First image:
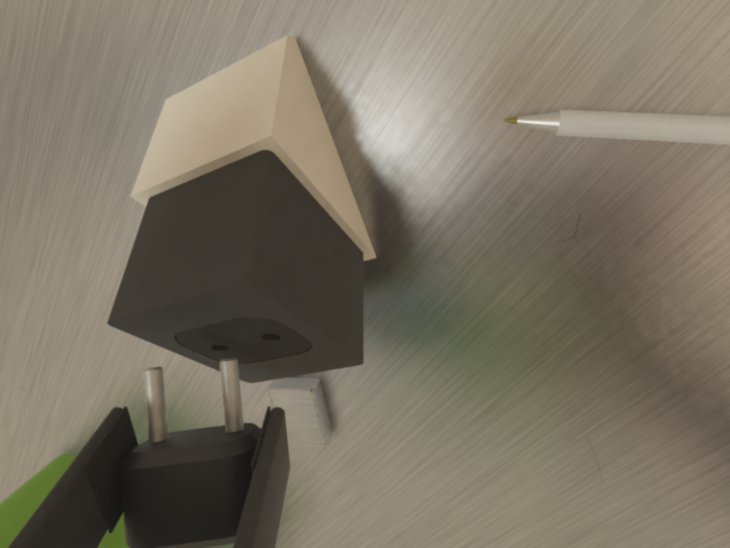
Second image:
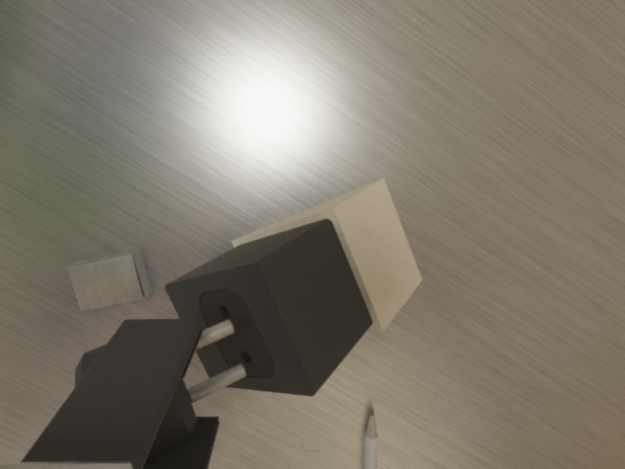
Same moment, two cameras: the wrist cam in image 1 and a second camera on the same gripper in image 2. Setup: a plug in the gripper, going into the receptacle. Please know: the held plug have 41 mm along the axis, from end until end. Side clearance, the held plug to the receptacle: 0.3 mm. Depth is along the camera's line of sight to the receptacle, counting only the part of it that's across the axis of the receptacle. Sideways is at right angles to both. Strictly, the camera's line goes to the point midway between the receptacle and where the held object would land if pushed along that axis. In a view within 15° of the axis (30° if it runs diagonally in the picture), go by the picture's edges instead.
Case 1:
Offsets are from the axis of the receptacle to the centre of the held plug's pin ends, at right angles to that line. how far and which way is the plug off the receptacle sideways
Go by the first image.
12.9 mm left
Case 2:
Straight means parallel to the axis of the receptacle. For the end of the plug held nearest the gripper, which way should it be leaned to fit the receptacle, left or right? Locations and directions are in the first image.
left
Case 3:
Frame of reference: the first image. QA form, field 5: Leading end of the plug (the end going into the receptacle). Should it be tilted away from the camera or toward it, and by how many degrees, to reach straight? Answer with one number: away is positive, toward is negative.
23°
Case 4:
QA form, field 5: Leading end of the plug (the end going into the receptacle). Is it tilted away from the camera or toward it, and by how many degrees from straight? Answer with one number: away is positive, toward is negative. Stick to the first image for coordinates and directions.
-23°
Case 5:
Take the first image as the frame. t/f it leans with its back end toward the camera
false
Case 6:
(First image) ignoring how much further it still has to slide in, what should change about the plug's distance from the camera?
make it farther
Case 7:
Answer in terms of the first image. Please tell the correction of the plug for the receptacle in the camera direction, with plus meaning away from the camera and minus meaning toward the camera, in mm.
+10.1 mm
